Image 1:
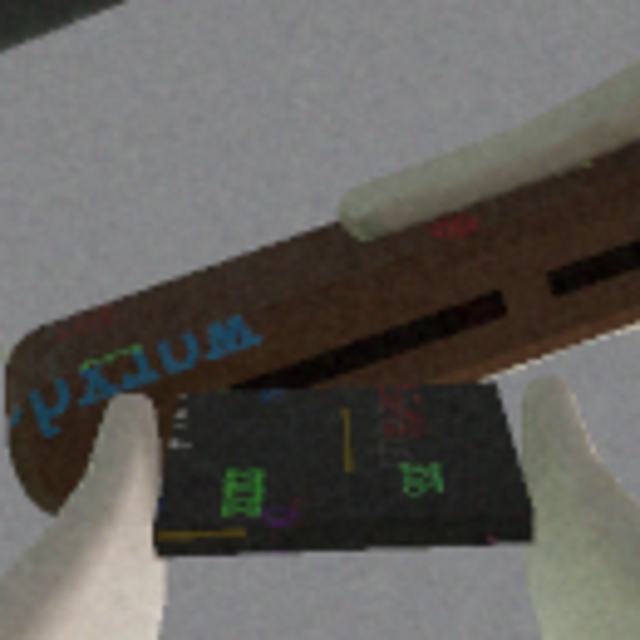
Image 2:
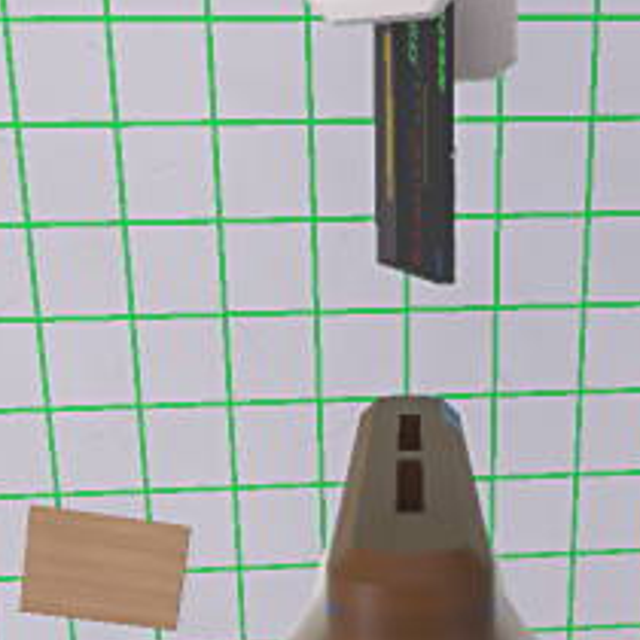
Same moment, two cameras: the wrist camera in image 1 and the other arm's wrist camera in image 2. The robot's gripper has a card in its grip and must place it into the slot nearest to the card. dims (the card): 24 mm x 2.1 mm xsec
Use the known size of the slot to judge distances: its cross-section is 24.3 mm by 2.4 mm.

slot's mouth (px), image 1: [368, 351]
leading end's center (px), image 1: [338, 400]
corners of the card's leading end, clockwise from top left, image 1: [181, 392], [495, 380], [496, 407], [182, 419]
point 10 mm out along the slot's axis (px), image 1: [389, 375]
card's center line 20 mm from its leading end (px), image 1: [341, 478]
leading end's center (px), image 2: [419, 275]
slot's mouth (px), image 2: [409, 431]
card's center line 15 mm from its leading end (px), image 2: [417, 130]
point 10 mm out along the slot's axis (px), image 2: [409, 336]
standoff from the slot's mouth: 1.61 cm
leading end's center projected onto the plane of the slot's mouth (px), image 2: [419, 424]
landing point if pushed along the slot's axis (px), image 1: [309, 359]

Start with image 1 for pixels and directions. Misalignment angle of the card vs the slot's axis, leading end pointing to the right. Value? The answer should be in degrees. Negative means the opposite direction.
8

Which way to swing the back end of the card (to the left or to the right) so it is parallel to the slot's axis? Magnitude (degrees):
8 degrees right

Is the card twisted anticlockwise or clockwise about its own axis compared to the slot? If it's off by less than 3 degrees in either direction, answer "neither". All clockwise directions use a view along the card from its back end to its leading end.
clockwise

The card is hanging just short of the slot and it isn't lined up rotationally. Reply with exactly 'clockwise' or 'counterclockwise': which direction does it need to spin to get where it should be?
counterclockwise

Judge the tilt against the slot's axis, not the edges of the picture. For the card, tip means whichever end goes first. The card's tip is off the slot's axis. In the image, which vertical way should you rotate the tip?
Down

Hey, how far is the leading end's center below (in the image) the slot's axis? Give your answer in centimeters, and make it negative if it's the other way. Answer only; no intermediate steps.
0.05

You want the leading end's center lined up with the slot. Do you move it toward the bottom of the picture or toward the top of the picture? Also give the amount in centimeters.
0.05 cm up

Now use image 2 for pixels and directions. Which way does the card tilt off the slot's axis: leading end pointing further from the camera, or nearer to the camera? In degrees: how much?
9 degrees nearer
